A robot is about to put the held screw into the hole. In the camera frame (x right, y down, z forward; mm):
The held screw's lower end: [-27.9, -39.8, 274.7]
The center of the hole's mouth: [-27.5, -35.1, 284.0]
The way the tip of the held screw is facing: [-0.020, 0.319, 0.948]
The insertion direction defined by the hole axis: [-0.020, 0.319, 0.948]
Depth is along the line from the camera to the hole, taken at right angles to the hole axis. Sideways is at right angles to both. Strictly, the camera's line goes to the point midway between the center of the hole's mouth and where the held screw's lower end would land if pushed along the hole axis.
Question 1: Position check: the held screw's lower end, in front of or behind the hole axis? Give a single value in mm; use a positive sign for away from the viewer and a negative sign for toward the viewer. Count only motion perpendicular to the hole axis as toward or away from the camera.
1.5
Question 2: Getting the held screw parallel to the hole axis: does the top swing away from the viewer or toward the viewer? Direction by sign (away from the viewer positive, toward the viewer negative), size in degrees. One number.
0
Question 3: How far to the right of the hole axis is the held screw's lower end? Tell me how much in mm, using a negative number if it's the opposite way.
-0.3
